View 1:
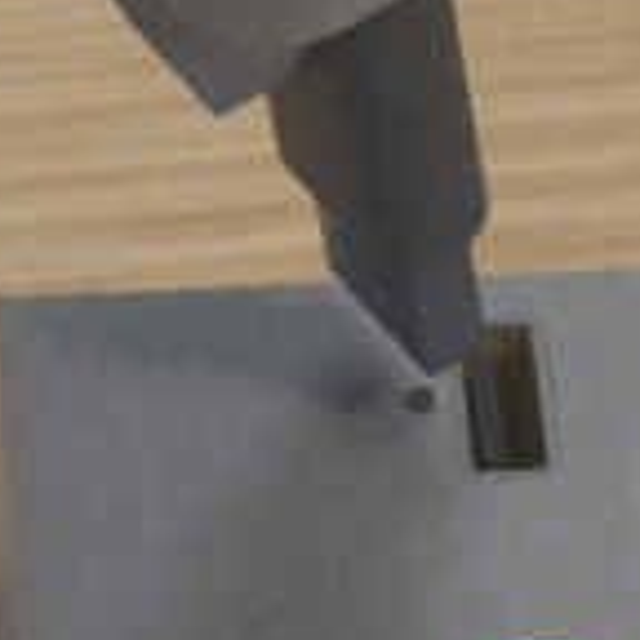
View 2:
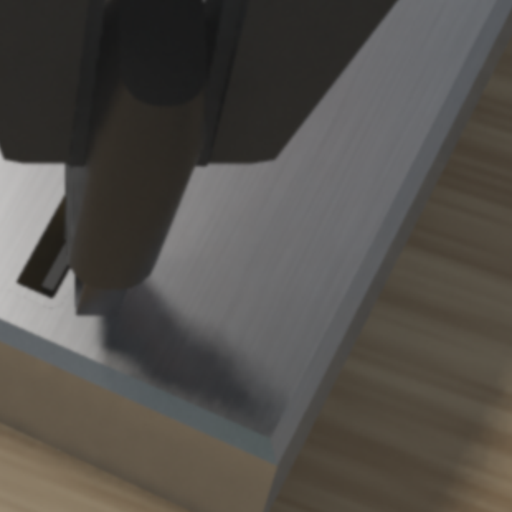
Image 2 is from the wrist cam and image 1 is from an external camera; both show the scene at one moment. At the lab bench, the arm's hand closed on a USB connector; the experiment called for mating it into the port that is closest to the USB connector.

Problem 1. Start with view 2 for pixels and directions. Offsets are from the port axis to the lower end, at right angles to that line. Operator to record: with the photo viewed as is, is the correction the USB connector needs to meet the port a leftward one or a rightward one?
Leftward
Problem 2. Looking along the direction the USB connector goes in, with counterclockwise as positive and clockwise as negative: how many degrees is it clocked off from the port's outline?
28°
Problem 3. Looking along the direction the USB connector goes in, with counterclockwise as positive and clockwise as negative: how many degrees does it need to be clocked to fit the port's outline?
-28°
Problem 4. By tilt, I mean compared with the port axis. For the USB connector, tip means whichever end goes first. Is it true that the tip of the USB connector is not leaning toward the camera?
Yes
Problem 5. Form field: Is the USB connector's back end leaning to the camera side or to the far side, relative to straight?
The back end leans 4° to the camera side.
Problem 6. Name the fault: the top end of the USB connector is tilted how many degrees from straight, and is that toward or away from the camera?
4 degrees toward the camera
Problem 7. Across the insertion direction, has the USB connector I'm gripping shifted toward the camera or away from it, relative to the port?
It has shifted toward the camera.
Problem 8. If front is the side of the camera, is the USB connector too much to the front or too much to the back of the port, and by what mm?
Too much to the front, 5 mm.
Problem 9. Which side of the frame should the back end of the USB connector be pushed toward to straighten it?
Left
